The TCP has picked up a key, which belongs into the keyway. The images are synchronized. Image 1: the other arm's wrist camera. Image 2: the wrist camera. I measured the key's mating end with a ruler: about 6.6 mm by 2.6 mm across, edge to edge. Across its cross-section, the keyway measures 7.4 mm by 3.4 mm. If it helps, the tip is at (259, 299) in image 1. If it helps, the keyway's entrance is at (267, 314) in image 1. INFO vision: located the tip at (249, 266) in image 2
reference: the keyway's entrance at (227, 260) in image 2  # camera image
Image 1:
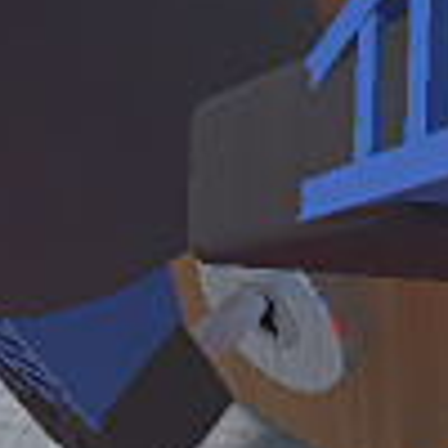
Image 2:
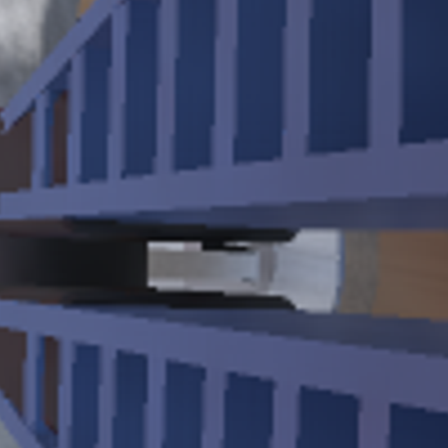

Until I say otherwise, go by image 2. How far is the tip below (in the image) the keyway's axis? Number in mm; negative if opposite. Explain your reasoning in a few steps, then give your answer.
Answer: Tip at (249, 266), keyway at (227, 260)
Gap along the axis ≈ 1.4 mm
Pushed straight in, it lands at (258, 267)
Its miss has a component of 5.3 px down in the image
Scale that way ≈ 10.02 px/mm
Offset = 5.3 / 10.02 = 0.5 mm
Answer: 0.5
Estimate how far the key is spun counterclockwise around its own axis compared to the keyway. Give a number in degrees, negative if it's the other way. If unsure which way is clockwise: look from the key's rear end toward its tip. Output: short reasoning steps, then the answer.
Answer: Across its tip, its midline runs from (248, 280) to (249, 253)
Matched to the keyway, that would run from (247, 280) to (251, 253)
So it's rolled about 8° counterclockwise
Answer: 8
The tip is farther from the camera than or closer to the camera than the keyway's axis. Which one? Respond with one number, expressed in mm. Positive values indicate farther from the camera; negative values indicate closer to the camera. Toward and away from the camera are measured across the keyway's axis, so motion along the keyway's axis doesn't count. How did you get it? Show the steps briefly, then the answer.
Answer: Image 2: tip at (249, 266), keyway at (227, 260)
Image 1: tip at (259, 299), keyway at (267, 314)
Let g be the gap along the axis, d the offset away from image 2's camera, and s the offset downward in image 2
s ≈ 0.5 mm
In image 2 it looks -2.2 mm out along the axis: 0.67 g + 0.74 d = -2.2
In image 1 it looks -2.5 mm across the axis (down is positive): 0.68 d + 0.73 s = -2.5
Solving: g = 1.4 mm, d = -4.2 mm
Answer: -4.2
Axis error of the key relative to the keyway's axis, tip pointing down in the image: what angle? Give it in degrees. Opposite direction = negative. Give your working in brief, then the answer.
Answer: Tip at (249, 266)
30 mm back along its center line: (10, 260)
If it were straight, that would be at (10, 258)
The difference has a component of 1.8 px down in the image
At about 12.08 px/mm, that's 1.8 / 12.08 = 0.1 mm
Its rear end leans asin(0.1 / 30) = 0° that way
Answer: 0
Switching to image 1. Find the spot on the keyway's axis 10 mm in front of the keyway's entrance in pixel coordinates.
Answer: (222, 352)
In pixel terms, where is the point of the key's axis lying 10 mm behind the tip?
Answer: (213, 337)
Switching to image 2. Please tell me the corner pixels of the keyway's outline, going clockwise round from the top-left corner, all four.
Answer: (203, 238), (257, 249), (252, 283), (198, 271)
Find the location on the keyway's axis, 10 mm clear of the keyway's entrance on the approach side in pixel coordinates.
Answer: (157, 257)
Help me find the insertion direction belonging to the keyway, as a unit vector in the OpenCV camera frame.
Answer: [0.75, 0.03, 0.66]
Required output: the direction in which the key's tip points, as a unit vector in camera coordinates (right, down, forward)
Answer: [0.75, 0.02, 0.66]
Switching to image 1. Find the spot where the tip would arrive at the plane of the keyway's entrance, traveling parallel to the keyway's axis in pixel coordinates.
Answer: (265, 294)
